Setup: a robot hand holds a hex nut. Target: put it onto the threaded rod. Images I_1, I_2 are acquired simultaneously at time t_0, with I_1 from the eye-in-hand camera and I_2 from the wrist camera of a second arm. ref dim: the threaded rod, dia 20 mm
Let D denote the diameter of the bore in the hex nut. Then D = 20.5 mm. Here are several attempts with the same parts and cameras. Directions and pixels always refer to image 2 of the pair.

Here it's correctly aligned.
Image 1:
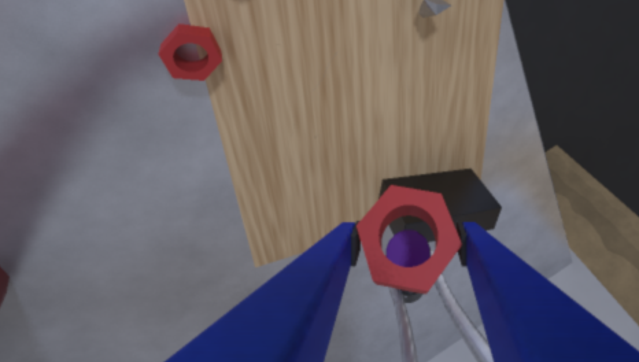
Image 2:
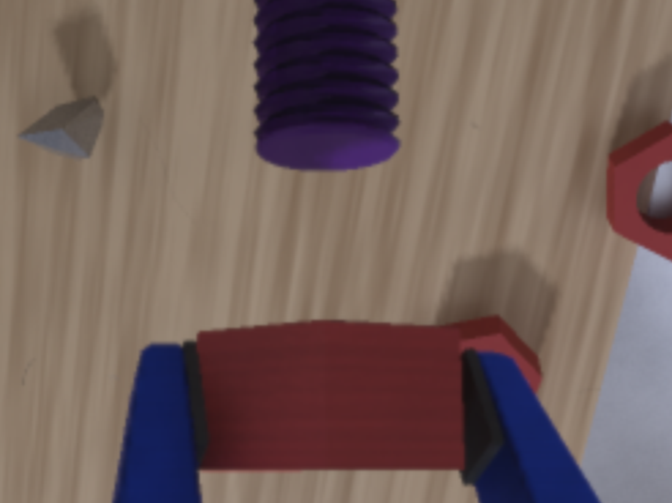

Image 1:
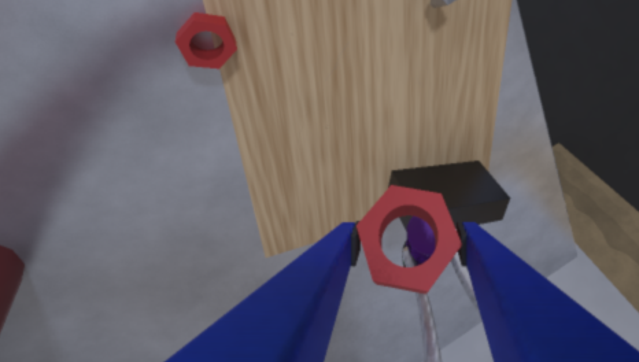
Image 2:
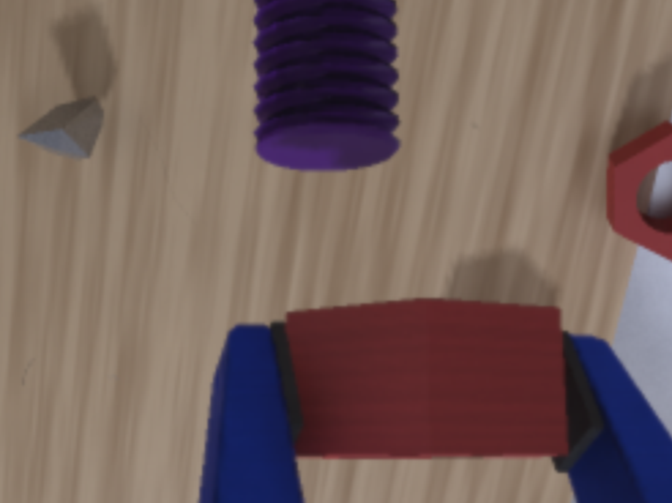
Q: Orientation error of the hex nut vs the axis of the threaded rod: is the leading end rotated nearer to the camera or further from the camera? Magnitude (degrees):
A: 0°
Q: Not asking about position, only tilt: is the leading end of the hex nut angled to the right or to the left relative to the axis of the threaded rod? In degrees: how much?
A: 0°
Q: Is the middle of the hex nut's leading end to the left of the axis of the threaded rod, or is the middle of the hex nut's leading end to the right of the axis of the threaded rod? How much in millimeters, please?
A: right, 11.3 mm
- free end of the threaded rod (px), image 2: (327, 153)
